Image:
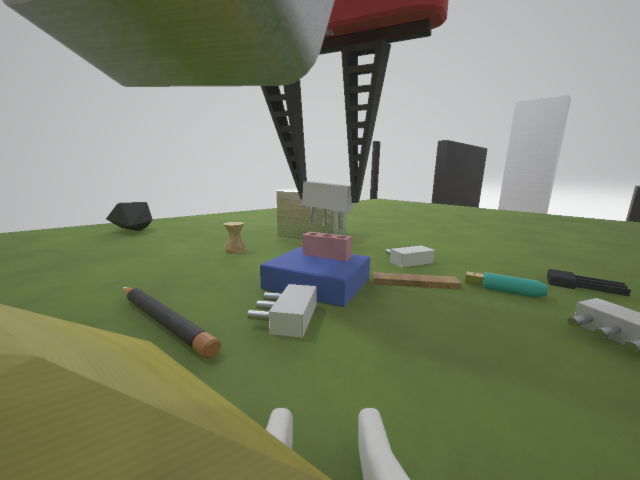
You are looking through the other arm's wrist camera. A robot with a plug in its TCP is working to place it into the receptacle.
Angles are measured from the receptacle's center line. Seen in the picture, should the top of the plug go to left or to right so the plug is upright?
left

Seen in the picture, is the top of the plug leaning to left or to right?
right

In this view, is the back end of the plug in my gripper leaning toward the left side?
No

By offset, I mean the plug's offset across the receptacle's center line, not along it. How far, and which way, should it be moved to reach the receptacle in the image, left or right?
1.3 mm right

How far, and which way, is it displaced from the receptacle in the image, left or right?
1.3 mm left
